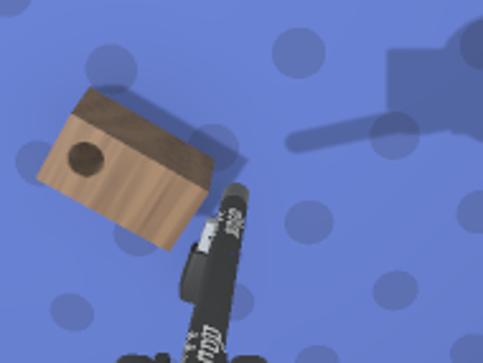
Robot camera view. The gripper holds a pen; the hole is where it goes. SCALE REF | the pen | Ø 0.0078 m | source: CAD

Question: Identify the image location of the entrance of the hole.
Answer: (85, 159)
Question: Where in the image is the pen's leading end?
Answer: (236, 194)
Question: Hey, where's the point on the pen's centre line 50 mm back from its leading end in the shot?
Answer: (222, 260)
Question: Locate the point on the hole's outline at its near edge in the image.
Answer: (89, 143)
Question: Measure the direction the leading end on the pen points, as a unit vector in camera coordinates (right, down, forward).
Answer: [0.00, -0.42, 0.91]
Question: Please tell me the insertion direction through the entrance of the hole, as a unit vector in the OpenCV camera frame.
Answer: [-0.03, -0.51, 0.86]
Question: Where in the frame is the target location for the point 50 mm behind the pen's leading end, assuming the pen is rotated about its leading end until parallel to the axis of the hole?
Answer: (229, 279)
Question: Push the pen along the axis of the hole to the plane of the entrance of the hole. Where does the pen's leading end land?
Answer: (238, 174)
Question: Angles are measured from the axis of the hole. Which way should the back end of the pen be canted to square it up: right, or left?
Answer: It should be canted right.
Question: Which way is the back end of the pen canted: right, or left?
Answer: It's canted left.
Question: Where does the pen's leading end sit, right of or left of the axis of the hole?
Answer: Right
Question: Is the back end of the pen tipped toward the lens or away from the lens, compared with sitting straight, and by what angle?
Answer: Toward the lens, 5°
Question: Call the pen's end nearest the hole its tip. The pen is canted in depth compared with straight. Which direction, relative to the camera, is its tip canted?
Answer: Away from the camera
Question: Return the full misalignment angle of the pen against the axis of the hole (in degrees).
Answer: 6°
